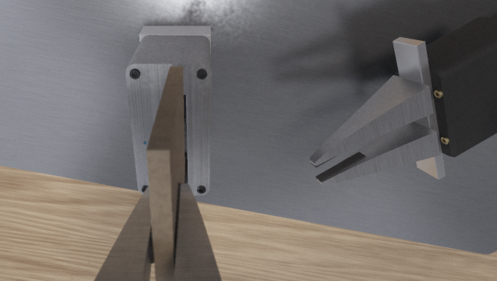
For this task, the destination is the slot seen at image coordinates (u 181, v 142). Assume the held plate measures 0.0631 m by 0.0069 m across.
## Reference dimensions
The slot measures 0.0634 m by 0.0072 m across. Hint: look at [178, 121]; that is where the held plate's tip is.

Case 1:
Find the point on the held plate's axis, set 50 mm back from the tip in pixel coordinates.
[172, 166]
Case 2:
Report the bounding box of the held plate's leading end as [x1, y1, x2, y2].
[169, 66, 185, 170]
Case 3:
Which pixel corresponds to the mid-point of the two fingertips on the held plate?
[169, 188]
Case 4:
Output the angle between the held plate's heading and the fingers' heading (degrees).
12°
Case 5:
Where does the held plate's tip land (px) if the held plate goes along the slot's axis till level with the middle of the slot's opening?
[179, 113]
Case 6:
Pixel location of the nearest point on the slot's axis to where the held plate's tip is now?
[180, 152]
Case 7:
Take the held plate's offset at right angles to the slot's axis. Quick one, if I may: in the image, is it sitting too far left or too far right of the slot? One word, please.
left
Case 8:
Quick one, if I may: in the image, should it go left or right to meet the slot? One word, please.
right
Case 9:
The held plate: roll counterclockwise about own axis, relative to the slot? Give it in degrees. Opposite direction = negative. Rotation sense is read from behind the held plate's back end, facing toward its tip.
0
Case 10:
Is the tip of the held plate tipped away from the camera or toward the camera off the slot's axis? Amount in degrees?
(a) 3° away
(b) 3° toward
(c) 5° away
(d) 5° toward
c
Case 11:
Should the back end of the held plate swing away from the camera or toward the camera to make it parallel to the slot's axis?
away
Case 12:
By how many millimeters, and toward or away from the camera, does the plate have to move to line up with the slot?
20.1 mm away from the camera.
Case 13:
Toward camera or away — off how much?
20.1 mm toward the camera.
